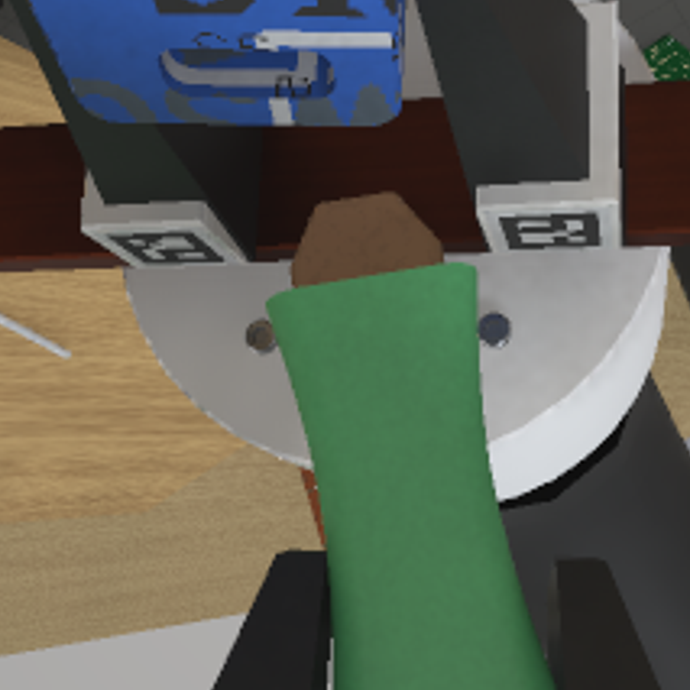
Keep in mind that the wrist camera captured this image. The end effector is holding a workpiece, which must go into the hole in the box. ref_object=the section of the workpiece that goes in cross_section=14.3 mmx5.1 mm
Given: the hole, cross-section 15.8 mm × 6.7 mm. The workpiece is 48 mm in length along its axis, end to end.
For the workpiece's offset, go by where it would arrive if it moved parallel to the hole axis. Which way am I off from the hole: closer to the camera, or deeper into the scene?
Deeper into the scene.
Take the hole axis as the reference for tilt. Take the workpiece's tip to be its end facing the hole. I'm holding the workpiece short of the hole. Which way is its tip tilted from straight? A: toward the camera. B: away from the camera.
A
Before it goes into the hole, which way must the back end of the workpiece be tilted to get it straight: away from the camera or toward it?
The back end must be tilted 7° toward the camera.
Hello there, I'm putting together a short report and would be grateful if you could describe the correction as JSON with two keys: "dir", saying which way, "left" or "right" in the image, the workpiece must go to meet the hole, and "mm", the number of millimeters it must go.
{"dir": "left", "mm": 11.0}
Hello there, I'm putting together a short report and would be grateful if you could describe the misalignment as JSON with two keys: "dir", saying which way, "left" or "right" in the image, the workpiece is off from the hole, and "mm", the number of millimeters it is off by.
{"dir": "right", "mm": 11.0}
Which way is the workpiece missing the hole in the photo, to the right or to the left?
It's missing it to the right.
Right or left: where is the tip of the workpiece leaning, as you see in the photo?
left
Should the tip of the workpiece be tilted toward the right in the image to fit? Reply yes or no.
yes
